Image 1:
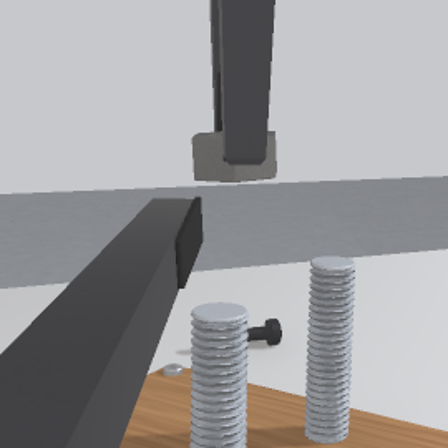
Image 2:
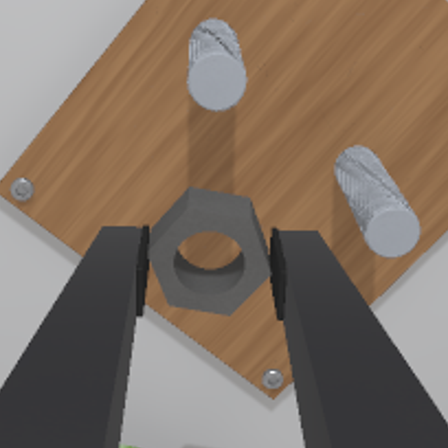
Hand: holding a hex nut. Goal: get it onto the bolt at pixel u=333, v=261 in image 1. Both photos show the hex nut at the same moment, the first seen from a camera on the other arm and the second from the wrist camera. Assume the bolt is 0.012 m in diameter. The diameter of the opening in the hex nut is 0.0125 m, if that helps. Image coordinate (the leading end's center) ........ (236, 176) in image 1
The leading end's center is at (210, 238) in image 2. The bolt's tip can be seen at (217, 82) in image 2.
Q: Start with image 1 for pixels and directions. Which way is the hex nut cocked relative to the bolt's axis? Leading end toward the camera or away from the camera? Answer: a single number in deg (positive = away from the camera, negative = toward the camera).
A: -1

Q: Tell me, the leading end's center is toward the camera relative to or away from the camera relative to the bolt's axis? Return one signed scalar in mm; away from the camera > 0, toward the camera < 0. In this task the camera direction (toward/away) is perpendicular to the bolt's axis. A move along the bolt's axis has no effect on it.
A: -3

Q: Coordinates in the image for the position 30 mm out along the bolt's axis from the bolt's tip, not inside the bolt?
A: (337, 143)

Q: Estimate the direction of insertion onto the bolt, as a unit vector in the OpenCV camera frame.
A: [-0.05, 0.98, 0.21]

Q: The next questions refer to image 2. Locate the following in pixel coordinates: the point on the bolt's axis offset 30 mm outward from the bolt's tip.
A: (220, 120)

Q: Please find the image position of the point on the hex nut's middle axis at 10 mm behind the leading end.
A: (209, 263)

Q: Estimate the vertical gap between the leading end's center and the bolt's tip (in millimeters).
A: 21 mm

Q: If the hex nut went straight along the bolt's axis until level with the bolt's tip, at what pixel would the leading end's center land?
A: (208, 200)

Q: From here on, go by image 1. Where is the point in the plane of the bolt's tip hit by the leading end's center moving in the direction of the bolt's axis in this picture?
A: (235, 261)

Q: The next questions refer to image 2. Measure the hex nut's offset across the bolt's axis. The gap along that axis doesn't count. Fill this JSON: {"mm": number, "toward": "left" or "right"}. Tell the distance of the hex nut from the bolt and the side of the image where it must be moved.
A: {"mm": 3, "toward": "right"}
